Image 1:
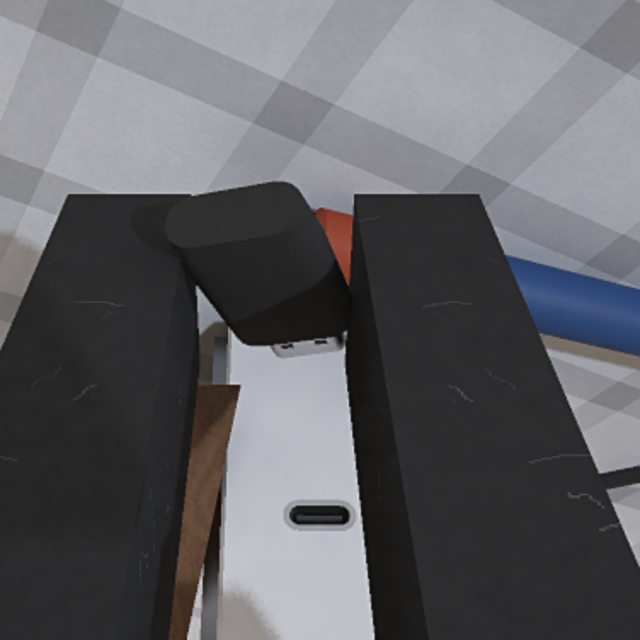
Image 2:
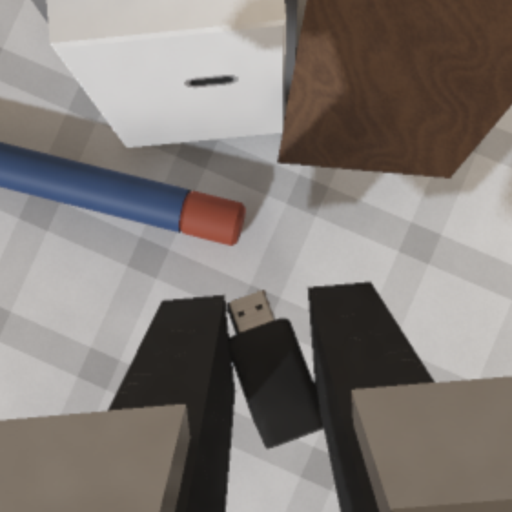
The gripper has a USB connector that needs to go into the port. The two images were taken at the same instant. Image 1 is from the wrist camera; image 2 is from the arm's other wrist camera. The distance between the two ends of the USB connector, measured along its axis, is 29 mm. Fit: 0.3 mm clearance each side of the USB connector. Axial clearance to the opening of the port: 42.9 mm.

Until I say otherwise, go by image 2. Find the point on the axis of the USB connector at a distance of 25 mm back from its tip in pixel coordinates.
(289, 418)
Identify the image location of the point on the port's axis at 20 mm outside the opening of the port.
(220, 181)
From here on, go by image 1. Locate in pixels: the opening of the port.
(319, 515)
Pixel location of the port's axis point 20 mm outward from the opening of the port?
(326, 448)
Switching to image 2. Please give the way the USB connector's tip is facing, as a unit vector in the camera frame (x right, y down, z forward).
[-0.33, -0.90, 0.27]
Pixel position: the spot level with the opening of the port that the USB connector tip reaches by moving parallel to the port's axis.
(226, 79)
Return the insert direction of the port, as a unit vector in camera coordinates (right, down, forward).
[-0.09, -0.99, 0.05]
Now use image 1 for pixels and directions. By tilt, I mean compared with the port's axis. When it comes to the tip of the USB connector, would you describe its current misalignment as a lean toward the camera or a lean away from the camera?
Away
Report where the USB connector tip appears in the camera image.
(310, 345)
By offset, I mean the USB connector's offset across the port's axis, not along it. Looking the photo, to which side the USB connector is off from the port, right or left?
Left
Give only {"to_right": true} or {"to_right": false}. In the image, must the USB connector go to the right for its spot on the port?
{"to_right": true}
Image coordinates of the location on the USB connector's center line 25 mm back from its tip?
(245, 235)
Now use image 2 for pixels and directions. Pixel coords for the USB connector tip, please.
(245, 296)
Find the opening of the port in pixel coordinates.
(211, 81)
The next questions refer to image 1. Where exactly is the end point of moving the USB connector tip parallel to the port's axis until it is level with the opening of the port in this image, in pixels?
(300, 514)
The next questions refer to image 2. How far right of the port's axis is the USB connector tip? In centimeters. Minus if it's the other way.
+0.3
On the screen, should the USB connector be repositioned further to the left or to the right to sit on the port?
It should be repositioned further to the left.
